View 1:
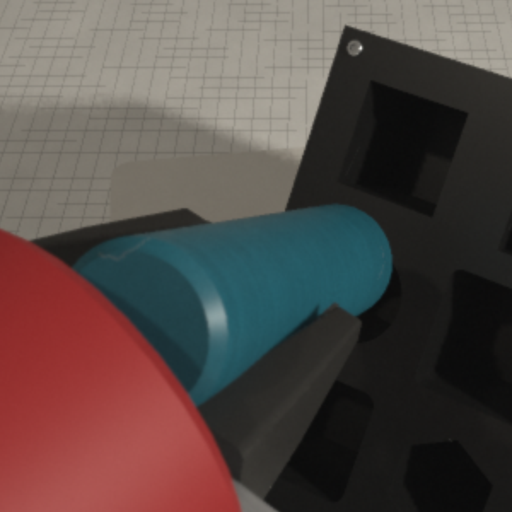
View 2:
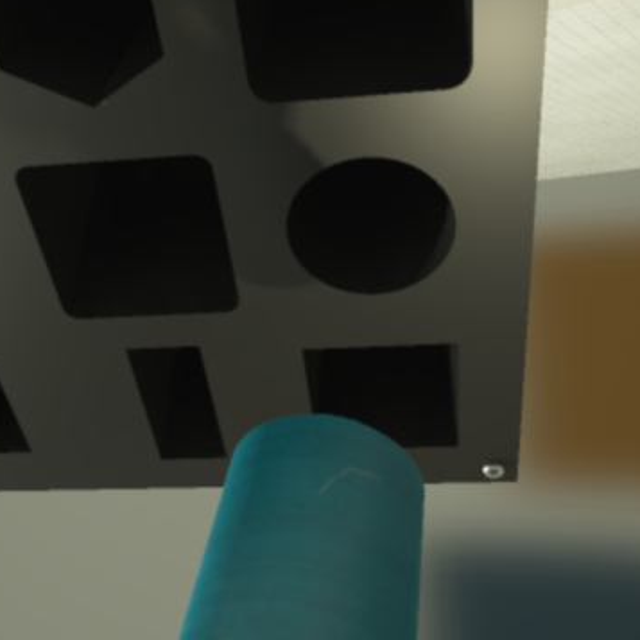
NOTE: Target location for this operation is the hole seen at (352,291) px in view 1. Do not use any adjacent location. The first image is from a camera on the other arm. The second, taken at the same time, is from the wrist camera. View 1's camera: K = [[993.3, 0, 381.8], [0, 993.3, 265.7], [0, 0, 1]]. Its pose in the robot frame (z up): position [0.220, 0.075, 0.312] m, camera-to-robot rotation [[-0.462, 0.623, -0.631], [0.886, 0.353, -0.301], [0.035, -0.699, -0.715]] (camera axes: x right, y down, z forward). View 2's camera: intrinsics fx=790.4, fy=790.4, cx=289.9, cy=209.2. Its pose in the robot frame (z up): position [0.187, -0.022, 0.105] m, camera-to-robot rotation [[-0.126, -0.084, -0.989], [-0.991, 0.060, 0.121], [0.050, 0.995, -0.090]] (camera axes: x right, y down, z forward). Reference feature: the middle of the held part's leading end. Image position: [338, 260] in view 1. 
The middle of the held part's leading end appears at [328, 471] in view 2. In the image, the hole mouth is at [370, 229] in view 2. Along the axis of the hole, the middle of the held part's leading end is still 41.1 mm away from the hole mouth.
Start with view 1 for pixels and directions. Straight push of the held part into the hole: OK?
Not yet. Tilt the held part's tail end 4.5° toward the top of the picture and 4.9° further from the camera, pivoting on its tip. Shift the held part 9 mm toward the bottom of the picture and 14 mm further from the camera. Then guide it straight in.
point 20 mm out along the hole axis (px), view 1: [326, 296]
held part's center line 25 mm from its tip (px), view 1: [307, 271]
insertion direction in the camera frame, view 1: [0.34, -0.04, 0.94]
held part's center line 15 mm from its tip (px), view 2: [312, 563]
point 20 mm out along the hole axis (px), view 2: [372, 302]
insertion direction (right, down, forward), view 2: [0.07, -0.56, 0.82]
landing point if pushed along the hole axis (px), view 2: [334, 292]
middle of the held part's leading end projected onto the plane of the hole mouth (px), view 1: [391, 255]
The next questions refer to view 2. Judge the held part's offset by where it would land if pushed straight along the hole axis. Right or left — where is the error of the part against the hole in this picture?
Left
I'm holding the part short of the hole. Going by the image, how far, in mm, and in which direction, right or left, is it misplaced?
7 mm, left
